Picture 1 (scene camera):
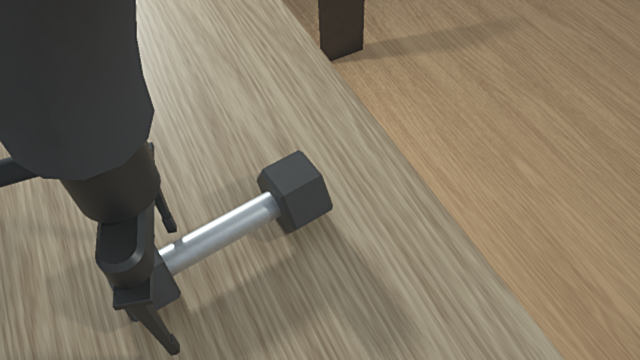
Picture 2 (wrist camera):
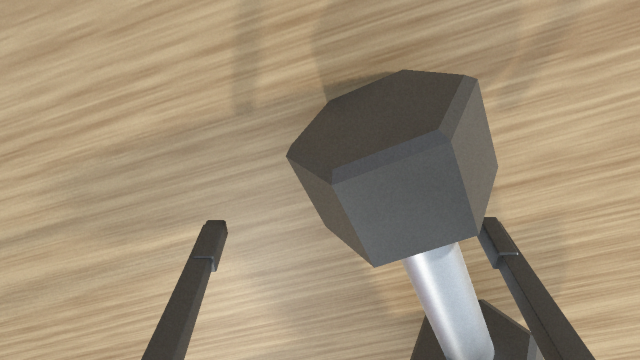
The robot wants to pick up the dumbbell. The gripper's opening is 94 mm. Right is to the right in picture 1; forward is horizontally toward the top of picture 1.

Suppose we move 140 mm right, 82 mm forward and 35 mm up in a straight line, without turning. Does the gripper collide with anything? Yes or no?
Yes
